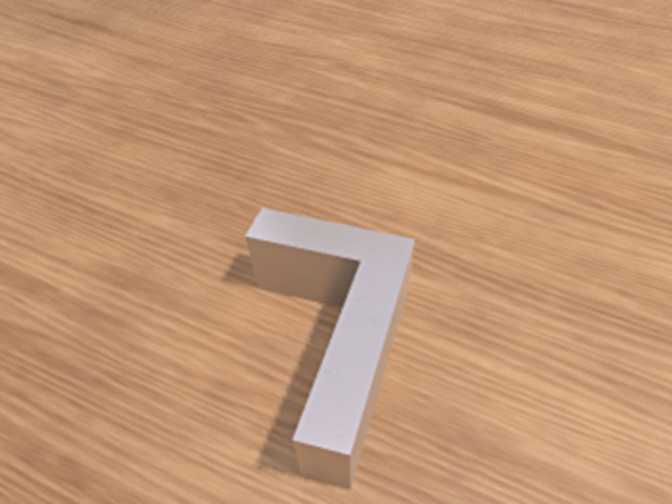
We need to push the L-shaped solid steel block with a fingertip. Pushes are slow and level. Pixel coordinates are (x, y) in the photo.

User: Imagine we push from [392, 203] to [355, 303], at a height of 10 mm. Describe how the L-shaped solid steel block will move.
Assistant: It slides along with almost no turn.
